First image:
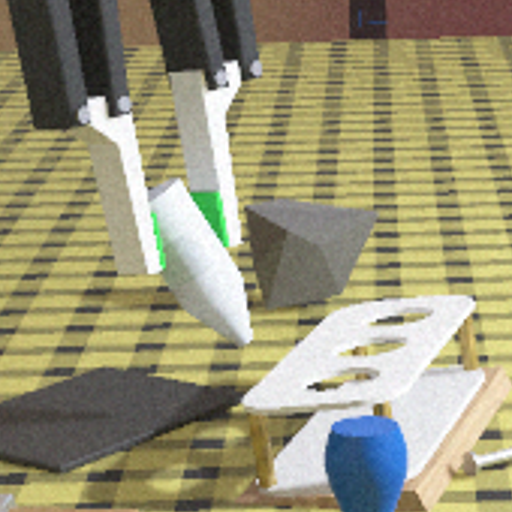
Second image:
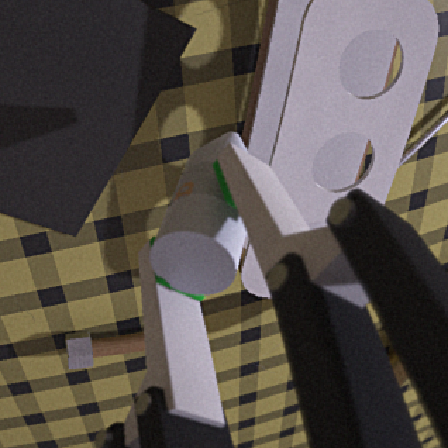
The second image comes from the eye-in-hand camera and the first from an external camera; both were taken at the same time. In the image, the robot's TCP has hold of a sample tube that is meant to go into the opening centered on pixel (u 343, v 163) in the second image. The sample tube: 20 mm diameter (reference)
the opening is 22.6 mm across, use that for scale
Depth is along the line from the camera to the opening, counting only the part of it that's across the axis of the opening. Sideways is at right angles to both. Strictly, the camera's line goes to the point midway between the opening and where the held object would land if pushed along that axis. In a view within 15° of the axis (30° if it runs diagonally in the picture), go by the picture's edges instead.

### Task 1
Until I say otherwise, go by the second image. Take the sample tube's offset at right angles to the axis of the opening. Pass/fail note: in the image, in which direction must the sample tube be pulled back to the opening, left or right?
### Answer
Right
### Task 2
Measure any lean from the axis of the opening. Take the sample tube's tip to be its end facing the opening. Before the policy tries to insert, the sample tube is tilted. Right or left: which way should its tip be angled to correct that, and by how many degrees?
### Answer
Left, 21 degrees
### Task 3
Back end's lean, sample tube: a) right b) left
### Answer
b
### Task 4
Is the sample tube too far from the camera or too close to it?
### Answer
Too close to the camera, by 33 mm.
